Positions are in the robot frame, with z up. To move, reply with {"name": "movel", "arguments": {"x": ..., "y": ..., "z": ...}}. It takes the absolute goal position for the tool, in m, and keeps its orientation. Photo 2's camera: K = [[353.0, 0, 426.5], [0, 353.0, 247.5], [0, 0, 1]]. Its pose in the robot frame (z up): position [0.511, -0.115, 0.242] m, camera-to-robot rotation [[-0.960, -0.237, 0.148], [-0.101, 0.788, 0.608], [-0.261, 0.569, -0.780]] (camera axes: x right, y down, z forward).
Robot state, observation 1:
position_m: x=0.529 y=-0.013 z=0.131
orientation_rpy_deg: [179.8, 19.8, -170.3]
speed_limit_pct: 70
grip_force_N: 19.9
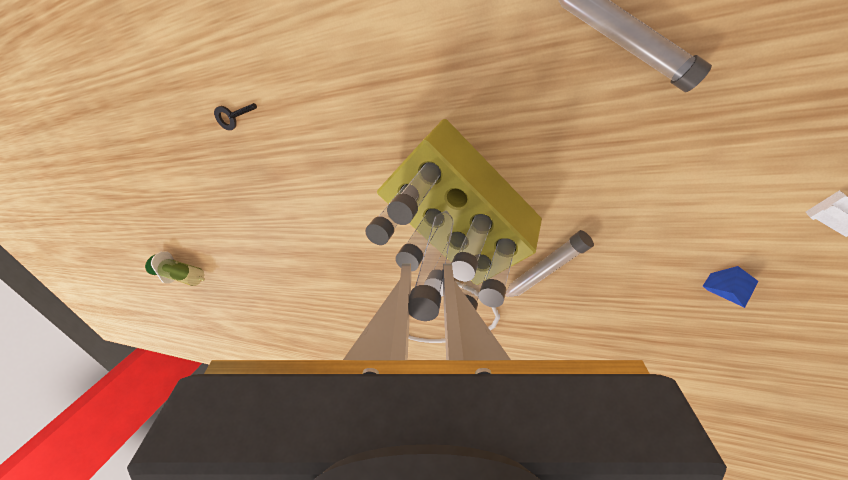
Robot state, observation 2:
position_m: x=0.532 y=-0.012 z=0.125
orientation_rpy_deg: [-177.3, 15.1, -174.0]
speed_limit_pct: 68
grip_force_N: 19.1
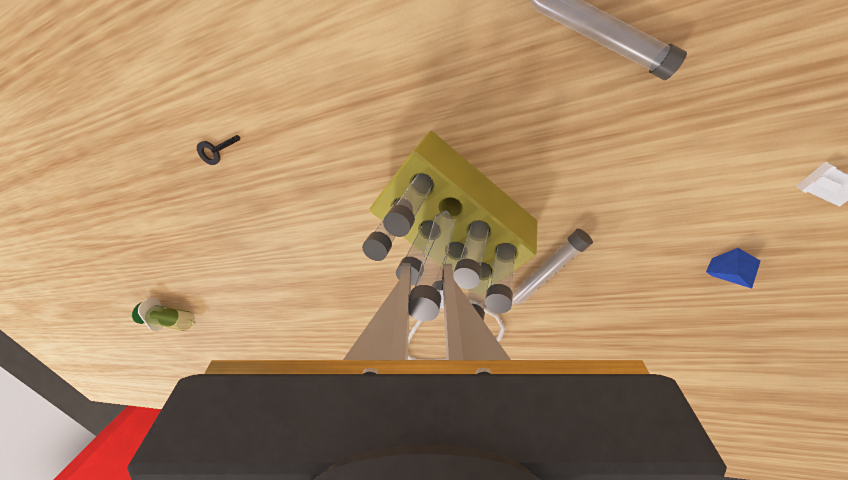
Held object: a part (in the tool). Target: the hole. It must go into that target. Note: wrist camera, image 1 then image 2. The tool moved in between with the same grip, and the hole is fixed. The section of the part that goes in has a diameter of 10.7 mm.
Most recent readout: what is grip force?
19.1 N
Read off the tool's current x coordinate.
0.532 m
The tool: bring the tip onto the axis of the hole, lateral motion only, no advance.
{"name": "movel", "arguments": {"x": 0.530, "y": -0.015, "z": 0.125}}
